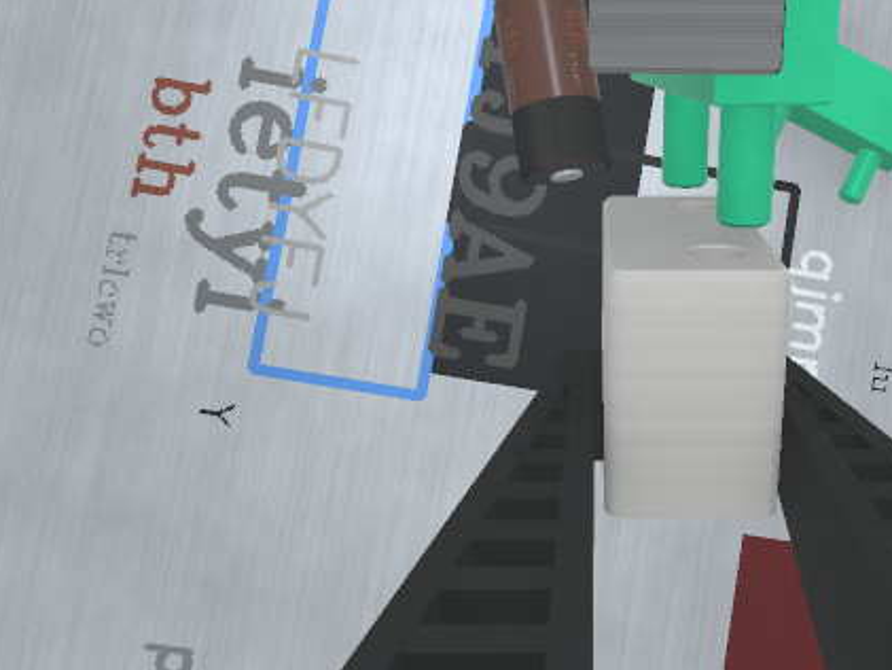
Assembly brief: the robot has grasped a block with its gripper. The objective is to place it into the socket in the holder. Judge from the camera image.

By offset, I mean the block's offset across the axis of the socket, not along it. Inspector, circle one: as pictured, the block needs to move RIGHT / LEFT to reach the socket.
Left
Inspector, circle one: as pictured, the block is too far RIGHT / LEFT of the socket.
Right
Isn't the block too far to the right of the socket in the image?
Yes
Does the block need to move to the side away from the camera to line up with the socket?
No
